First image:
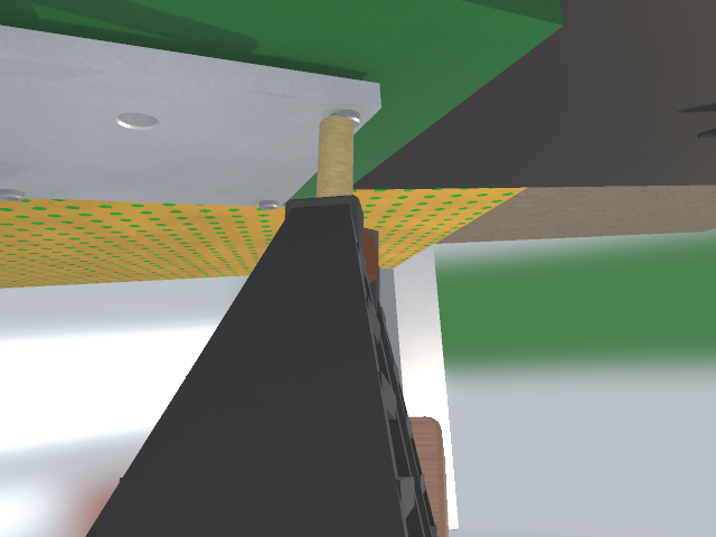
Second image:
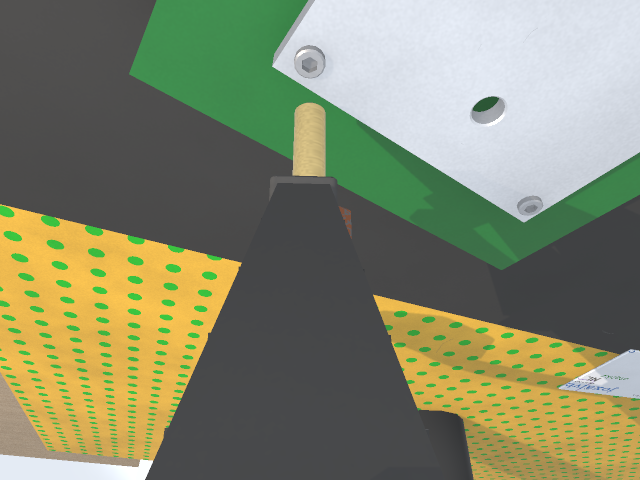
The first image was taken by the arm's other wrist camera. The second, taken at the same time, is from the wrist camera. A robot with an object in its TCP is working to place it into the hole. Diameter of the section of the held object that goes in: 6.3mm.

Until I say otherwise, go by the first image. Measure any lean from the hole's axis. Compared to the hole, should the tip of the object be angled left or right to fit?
Left.

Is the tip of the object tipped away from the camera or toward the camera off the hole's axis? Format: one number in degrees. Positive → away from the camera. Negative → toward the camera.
14

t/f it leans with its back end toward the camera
true

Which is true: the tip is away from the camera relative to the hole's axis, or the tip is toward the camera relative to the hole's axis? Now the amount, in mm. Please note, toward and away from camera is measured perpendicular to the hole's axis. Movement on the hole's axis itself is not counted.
Toward, 13.0 mm

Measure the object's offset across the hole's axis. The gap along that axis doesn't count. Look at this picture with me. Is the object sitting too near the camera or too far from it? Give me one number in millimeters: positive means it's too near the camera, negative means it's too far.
+13.0 mm
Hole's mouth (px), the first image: [137, 121]
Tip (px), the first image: [336, 123]
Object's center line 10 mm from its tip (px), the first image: [335, 169]
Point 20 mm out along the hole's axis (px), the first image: [138, 222]
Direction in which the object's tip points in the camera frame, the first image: [0.01, -0.92, 0.39]
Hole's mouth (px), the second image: [488, 111]
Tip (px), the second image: [310, 110]
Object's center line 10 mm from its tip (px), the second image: [309, 151]
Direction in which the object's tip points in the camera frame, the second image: [0.01, -0.92, 0.39]
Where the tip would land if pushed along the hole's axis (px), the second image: [310, 96]
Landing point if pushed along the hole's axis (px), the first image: [334, 98]

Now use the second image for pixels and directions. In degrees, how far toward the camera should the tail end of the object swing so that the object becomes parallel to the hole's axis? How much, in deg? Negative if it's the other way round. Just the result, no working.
16

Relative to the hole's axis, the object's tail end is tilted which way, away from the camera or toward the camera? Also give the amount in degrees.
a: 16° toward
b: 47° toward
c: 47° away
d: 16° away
d
